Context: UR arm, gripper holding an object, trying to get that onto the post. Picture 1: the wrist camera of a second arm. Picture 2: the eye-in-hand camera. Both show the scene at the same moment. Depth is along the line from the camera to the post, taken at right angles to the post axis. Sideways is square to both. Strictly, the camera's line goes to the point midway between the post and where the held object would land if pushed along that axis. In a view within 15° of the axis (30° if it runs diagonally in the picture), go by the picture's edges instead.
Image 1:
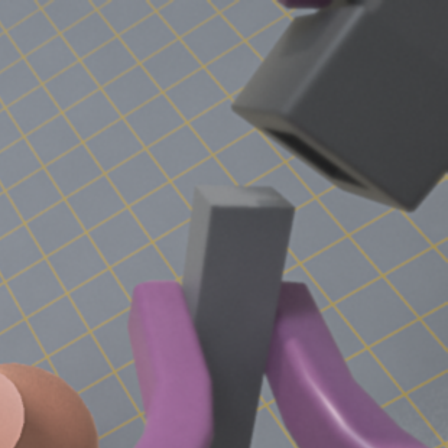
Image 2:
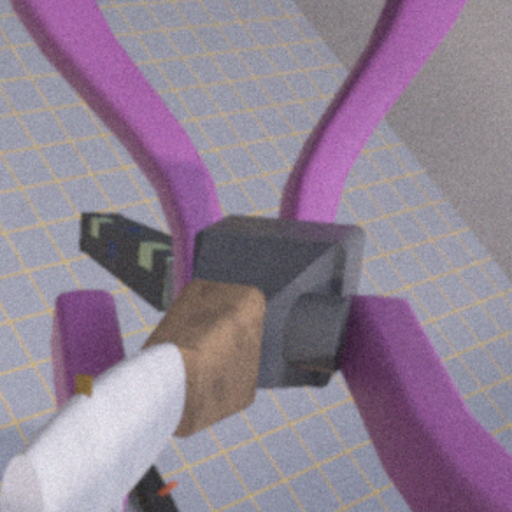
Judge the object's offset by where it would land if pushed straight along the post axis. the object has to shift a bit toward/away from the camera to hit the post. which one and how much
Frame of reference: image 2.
away, 6.9 mm

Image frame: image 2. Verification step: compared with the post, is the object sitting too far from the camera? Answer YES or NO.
NO

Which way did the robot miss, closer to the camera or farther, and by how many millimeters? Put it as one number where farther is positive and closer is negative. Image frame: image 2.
-6.9 mm

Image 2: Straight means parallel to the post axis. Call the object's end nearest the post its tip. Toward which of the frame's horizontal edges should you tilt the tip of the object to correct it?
Toward the bottom edge

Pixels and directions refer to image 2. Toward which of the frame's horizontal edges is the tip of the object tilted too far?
Toward the top edge

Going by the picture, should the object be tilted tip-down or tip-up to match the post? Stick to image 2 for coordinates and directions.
tip-down

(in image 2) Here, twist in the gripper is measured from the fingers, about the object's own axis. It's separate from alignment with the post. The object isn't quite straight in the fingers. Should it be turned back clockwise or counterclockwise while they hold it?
It should be turned back clockwise, 2 degrees.

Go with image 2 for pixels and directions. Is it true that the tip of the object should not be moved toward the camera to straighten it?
No

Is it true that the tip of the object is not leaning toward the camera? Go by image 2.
Yes

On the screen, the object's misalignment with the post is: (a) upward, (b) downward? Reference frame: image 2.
(a) upward

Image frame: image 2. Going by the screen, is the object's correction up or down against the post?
The correction is down on the screen.
